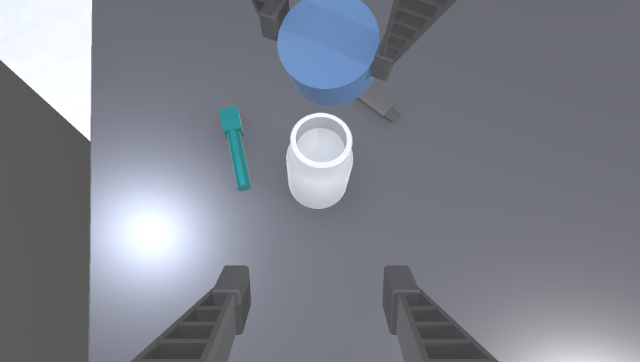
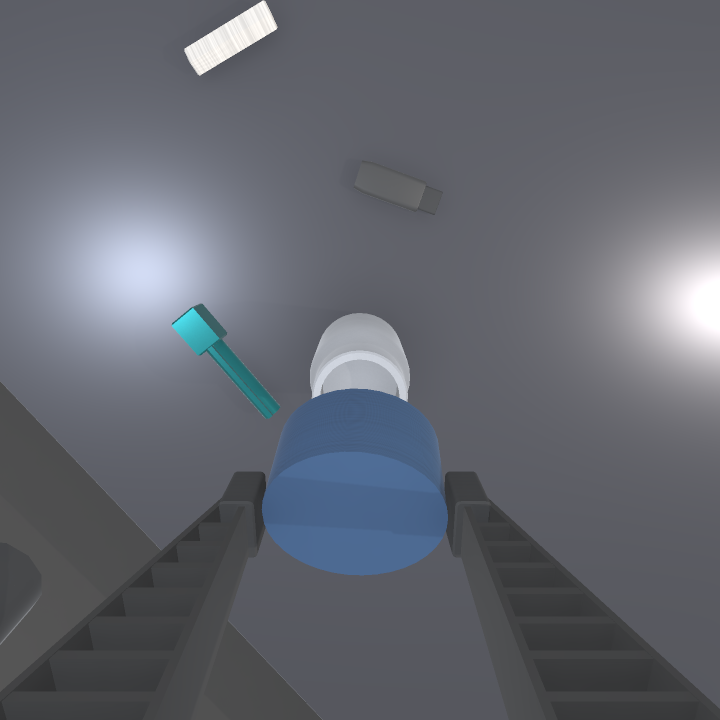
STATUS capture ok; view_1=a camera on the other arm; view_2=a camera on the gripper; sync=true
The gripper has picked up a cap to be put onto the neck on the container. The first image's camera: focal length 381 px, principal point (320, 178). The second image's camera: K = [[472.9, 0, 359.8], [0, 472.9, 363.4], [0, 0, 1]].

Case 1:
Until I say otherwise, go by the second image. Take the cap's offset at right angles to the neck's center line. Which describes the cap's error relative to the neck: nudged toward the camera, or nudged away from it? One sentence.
It's nudged toward the camera.

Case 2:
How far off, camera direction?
9 mm too close to the camera.

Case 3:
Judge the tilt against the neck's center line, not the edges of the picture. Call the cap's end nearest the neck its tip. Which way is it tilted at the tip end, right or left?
right

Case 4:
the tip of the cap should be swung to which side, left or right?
left

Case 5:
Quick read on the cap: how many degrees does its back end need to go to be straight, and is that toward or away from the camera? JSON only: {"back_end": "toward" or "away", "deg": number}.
{"back_end": "toward", "deg": 18}

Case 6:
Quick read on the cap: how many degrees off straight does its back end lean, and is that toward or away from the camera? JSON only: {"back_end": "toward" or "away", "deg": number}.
{"back_end": "away", "deg": 18}
